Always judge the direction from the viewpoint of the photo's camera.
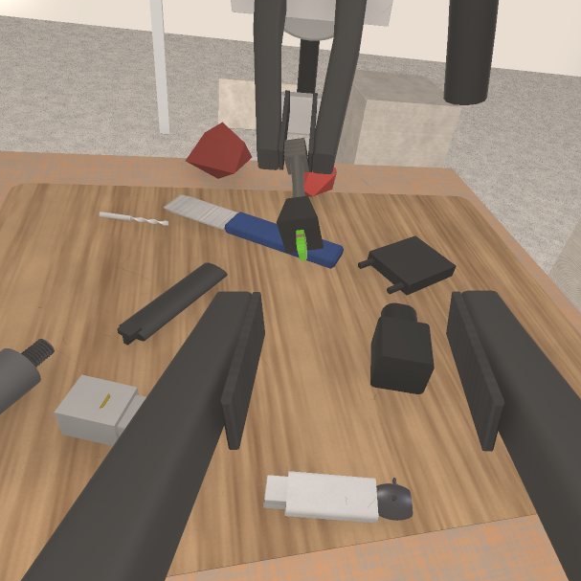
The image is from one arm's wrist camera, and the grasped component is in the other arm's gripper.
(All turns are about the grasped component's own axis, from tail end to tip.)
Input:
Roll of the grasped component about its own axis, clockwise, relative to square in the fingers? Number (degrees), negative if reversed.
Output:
-10
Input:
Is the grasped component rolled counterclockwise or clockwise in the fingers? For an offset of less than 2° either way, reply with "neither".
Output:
counterclockwise
